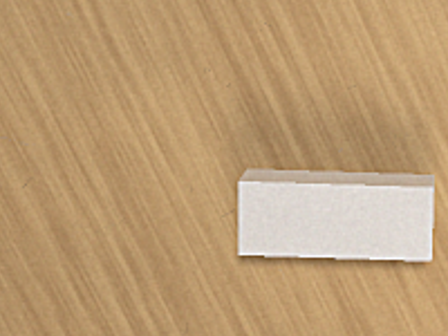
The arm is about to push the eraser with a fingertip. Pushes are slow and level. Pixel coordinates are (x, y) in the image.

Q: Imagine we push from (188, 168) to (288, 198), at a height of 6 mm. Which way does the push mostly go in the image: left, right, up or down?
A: right

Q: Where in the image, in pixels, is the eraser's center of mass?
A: (338, 214)

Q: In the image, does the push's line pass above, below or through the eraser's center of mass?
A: Through it

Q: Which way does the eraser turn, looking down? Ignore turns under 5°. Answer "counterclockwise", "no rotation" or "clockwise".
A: no rotation
